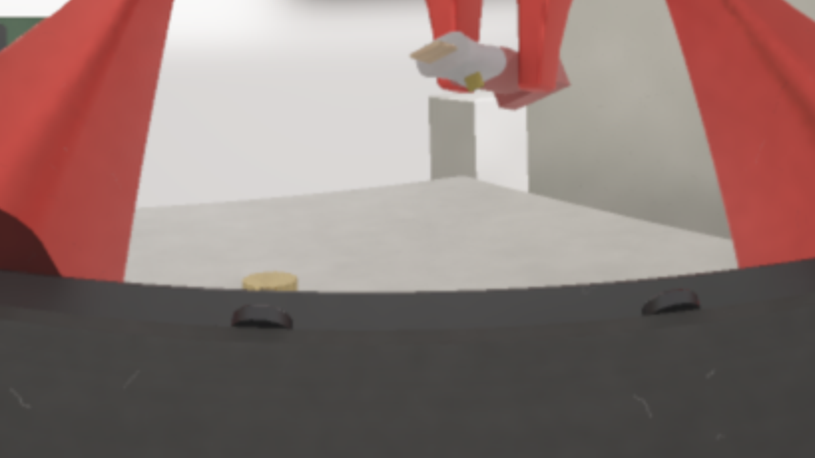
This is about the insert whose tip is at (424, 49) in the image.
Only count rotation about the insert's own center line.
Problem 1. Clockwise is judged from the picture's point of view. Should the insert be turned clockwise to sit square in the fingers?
Yes

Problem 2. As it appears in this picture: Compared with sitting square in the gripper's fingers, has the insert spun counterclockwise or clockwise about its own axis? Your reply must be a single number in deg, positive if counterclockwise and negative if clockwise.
22.9

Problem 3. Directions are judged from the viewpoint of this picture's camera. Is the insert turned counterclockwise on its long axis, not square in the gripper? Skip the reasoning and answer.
Yes

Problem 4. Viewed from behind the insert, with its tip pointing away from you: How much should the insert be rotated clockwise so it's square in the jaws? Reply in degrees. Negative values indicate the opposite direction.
-22.9
